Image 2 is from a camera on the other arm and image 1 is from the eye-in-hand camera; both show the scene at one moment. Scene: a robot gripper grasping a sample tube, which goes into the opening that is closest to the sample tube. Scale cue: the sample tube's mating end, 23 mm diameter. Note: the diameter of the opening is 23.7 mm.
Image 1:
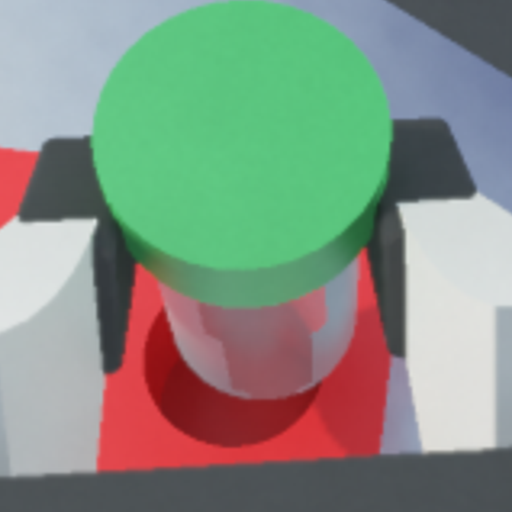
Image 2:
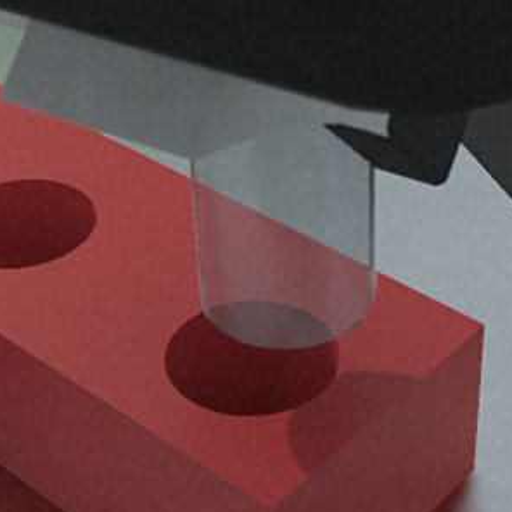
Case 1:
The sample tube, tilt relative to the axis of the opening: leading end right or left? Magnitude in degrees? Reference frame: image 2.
right, 1°
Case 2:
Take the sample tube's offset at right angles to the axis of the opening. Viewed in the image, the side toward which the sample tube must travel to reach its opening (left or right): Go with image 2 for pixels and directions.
Left
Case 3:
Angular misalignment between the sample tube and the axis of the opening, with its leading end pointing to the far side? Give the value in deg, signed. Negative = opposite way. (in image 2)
1
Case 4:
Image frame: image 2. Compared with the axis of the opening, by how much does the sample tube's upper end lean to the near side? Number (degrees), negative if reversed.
1
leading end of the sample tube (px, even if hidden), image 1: (264, 311)
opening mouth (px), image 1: (234, 357)
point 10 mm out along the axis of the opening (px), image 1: (230, 332)
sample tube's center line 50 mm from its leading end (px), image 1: (242, 139)
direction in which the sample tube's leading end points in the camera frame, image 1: [0.02, 0.41, 0.91]
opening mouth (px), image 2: (252, 355)
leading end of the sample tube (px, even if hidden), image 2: (288, 296)
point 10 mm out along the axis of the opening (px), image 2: (250, 296)
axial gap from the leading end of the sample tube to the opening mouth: 10 mm
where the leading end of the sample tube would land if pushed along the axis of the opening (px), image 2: (288, 355)
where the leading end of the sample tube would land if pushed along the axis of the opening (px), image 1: (266, 337)
